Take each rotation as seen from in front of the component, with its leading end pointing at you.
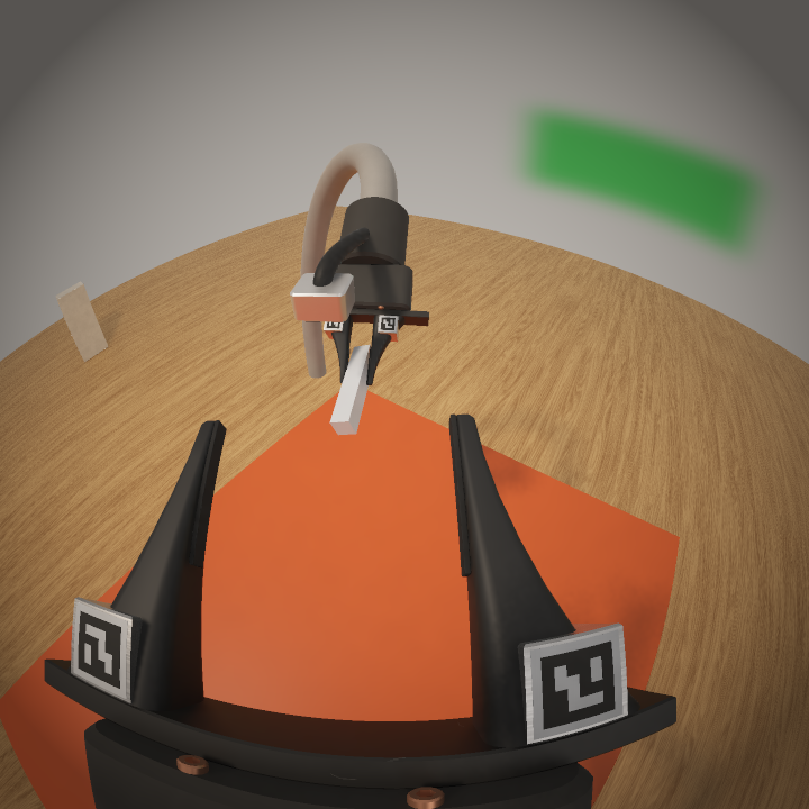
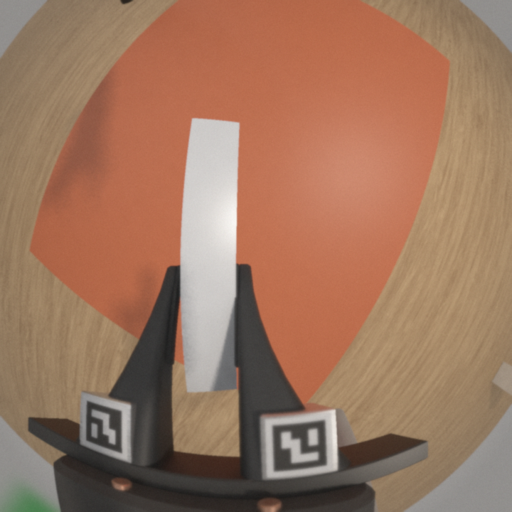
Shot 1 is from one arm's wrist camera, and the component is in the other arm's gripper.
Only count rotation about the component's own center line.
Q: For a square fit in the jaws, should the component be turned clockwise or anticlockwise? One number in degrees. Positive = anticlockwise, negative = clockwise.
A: -16
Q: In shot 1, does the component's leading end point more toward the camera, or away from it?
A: Toward
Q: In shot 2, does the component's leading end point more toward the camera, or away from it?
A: Away
